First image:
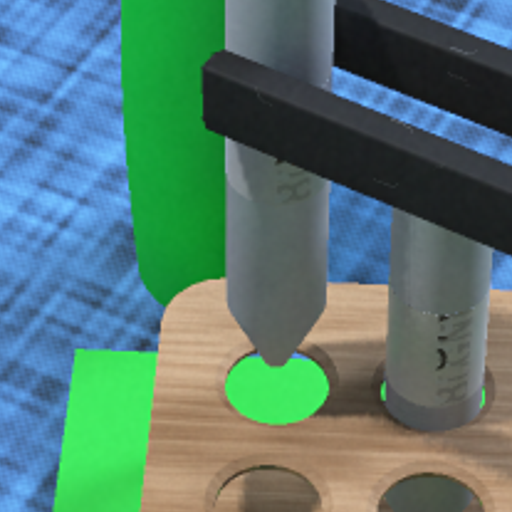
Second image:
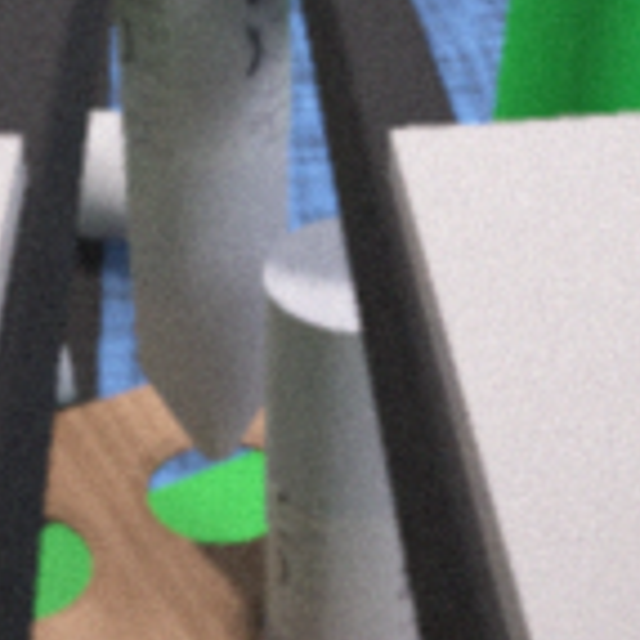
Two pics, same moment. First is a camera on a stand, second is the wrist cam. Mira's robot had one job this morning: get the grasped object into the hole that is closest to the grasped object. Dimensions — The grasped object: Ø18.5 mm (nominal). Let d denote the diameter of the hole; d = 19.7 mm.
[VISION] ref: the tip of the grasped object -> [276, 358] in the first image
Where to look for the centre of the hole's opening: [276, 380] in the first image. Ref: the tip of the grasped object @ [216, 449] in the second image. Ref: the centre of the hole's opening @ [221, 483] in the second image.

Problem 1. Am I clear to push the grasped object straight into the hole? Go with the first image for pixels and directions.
Yes. It's lined up and straight, so guide it straight in.
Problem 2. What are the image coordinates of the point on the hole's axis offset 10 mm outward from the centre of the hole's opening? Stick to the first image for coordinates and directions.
[277, 344]
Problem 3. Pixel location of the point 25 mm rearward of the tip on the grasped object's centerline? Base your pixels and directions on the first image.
[276, 266]
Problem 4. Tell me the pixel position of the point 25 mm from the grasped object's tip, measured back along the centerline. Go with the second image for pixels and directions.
[211, 302]
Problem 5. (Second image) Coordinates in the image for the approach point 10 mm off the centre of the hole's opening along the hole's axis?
[219, 430]
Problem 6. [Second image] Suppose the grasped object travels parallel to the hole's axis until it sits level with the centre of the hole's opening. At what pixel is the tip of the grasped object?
[218, 483]
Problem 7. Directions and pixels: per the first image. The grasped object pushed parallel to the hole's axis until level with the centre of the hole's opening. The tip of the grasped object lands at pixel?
[275, 381]
